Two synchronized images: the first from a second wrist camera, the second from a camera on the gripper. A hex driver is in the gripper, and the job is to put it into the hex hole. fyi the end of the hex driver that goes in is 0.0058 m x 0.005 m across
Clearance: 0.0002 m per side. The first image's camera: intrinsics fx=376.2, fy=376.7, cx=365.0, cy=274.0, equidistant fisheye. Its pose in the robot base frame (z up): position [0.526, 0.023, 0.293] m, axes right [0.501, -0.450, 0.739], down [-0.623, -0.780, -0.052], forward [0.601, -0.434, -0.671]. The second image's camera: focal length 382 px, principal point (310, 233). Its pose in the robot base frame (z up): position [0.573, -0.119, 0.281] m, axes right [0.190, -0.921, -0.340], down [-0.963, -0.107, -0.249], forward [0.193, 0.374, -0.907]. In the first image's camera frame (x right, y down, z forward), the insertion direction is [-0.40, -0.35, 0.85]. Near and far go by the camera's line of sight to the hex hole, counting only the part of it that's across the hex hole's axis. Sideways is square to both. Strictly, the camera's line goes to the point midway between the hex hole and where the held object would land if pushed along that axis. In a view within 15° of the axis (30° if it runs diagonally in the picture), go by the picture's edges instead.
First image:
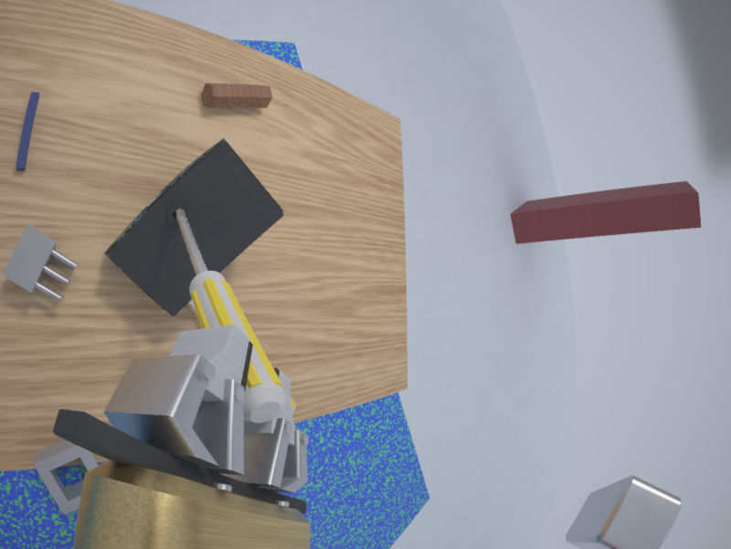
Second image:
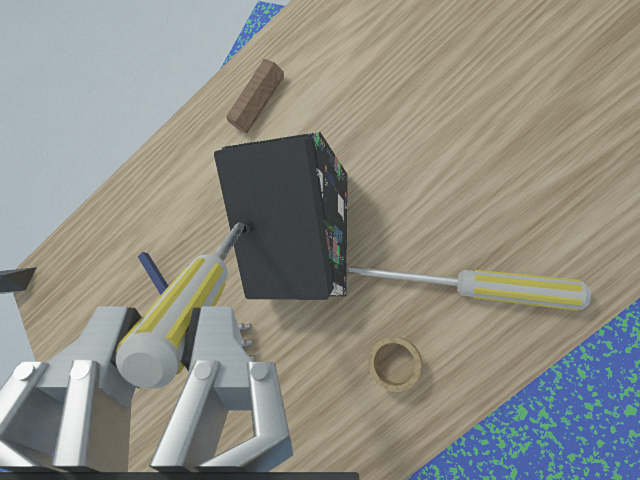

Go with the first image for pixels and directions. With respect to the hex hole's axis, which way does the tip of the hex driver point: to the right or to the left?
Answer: left
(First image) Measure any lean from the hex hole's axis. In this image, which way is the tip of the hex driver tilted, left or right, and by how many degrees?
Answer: Left, 10 degrees
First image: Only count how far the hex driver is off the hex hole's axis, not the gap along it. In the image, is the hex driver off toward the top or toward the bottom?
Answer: Top
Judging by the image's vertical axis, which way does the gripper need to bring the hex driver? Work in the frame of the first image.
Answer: Down
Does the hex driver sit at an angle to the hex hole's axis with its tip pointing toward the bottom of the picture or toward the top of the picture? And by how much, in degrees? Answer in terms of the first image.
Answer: 15° up
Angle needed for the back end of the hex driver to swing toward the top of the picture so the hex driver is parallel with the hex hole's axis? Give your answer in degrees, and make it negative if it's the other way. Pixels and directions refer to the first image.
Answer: 15
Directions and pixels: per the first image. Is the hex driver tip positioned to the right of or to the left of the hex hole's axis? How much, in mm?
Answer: 2 mm right
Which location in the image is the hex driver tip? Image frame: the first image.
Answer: (179, 212)
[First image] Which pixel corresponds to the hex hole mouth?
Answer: (176, 214)
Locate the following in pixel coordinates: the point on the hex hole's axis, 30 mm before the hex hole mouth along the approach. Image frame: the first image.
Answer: (173, 226)
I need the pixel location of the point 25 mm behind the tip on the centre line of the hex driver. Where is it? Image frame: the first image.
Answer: (186, 231)
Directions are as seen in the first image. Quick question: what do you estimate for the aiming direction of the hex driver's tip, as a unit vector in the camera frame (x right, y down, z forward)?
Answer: [-0.54, -0.54, 0.64]
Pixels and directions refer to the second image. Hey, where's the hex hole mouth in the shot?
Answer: (242, 229)
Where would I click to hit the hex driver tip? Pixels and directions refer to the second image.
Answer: (240, 226)
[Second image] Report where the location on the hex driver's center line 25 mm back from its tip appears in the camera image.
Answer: (232, 237)
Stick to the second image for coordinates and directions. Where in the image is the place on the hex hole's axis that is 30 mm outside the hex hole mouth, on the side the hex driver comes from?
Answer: (218, 244)
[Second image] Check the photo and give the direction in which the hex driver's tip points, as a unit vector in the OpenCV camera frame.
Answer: [0.00, -0.28, 0.96]
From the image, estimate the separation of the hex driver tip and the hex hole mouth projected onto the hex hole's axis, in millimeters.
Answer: 2
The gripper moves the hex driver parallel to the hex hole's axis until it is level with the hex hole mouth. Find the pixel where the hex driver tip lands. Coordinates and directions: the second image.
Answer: (241, 225)
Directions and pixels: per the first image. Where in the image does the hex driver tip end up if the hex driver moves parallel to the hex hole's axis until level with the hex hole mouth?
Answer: (179, 211)
